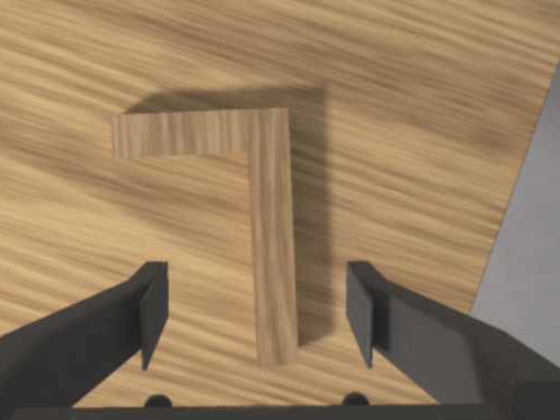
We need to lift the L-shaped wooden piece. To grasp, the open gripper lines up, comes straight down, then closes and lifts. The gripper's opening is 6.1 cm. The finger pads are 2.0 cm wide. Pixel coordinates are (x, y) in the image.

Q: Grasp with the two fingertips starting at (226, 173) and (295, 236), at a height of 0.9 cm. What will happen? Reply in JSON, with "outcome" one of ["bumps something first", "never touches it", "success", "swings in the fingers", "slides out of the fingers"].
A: {"outcome": "bumps something first"}
